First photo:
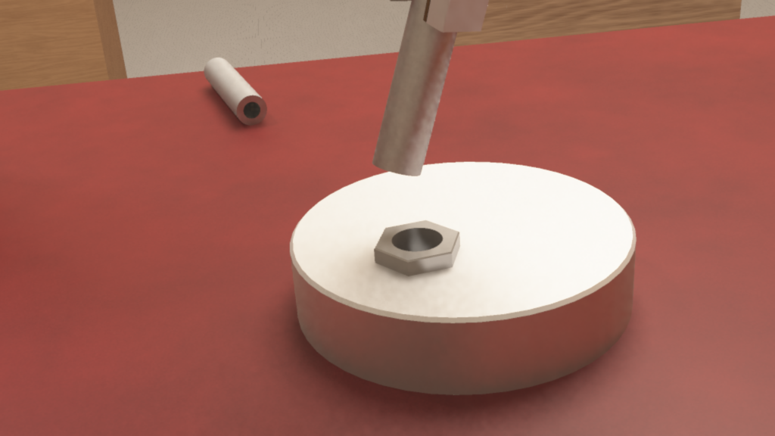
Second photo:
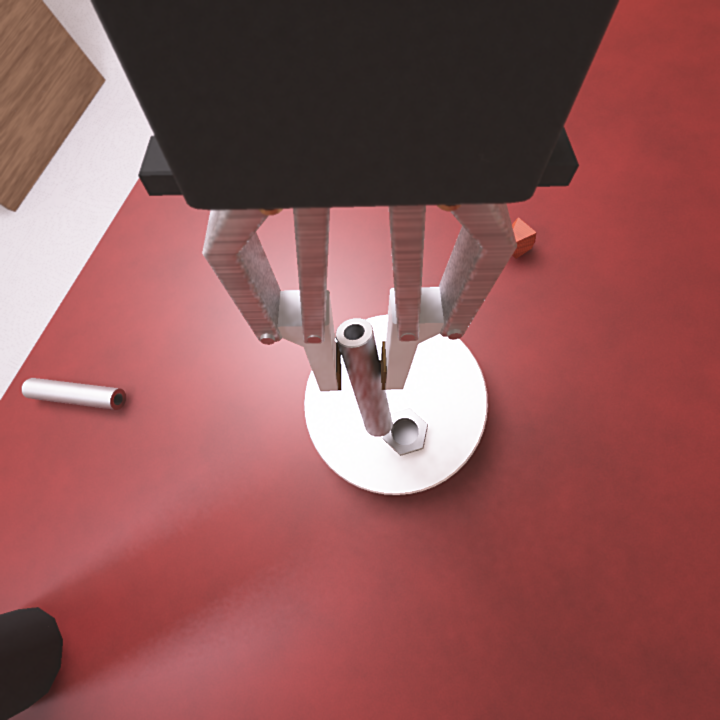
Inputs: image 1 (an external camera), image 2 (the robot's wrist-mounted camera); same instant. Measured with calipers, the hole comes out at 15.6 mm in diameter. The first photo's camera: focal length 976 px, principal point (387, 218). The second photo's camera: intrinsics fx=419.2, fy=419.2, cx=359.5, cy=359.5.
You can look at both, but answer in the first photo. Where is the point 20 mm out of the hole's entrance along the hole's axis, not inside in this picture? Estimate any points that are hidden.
(413, 179)
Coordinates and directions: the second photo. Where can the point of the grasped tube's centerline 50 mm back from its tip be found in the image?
(363, 368)
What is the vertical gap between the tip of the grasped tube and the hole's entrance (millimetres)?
18.6 mm
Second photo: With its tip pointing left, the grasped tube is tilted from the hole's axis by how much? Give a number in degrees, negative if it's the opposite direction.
-1
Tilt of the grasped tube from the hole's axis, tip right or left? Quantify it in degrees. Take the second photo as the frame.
Right, 1 deg
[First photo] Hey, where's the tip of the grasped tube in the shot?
(396, 168)
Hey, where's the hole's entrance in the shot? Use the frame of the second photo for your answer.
(404, 431)
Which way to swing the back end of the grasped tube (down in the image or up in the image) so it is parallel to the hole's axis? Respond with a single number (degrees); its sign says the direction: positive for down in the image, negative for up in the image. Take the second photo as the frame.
+21
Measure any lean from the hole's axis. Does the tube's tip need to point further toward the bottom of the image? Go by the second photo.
No
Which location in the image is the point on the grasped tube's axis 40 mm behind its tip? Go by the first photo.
(428, 39)
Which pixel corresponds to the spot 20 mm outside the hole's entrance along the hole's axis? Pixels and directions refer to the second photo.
(402, 426)
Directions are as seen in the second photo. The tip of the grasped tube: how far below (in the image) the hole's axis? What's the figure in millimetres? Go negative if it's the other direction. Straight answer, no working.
-1.6
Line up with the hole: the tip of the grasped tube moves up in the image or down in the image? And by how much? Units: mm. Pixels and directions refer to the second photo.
Down, 1.6 mm
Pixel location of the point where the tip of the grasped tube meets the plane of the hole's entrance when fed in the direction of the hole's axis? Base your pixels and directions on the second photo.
(382, 428)
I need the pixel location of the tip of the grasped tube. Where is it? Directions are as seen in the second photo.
(378, 424)
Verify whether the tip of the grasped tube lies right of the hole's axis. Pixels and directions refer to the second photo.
No
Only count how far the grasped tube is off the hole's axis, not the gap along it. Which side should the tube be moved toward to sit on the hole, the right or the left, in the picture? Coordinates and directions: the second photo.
right
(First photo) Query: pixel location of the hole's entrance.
(417, 239)
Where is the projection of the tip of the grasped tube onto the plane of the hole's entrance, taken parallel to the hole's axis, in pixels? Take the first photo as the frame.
(400, 222)
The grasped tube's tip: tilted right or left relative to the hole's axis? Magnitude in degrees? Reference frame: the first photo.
Left, 17 deg
